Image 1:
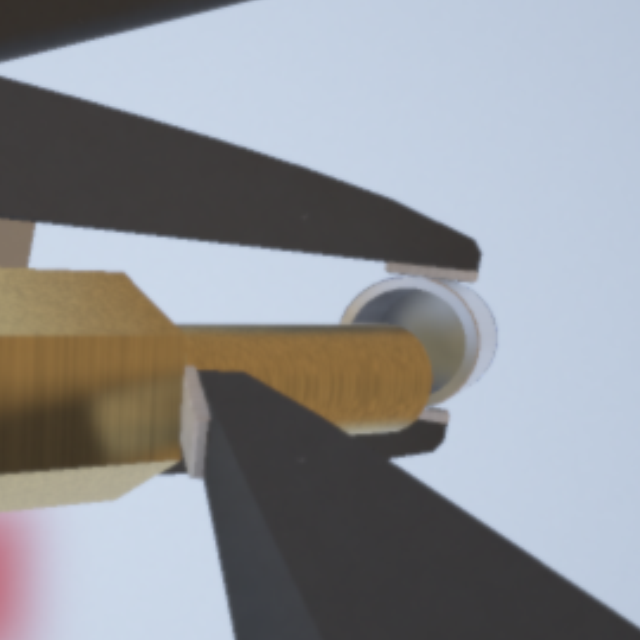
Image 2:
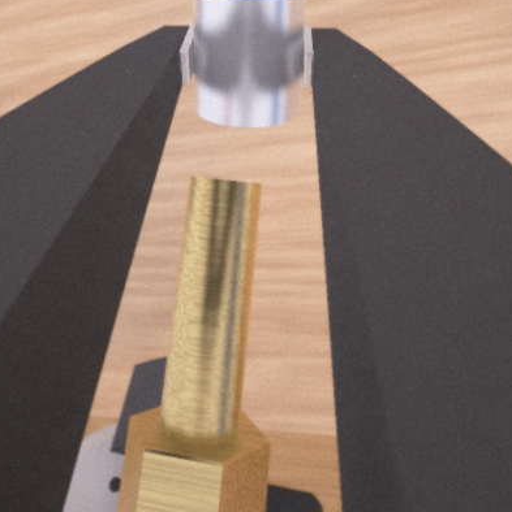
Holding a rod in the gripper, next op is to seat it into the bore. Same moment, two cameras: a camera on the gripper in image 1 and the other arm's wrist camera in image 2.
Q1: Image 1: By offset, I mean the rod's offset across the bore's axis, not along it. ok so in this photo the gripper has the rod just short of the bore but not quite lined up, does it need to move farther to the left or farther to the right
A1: farther to the left

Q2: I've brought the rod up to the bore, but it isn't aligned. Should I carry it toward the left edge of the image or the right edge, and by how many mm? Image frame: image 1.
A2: The left edge, 0.7 mm

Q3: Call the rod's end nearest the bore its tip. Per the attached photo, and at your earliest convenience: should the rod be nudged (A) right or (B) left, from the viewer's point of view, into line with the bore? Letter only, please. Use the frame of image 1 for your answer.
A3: B

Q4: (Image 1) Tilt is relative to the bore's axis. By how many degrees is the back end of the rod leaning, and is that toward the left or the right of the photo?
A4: 29.2°, toward the left.

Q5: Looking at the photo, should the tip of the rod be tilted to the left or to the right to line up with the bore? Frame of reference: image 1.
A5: To the left.

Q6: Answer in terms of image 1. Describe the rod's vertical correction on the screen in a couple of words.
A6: Move it up

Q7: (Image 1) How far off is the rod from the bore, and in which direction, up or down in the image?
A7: 5.1 mm down

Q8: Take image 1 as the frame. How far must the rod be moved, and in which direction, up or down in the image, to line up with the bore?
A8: 5.1 mm up
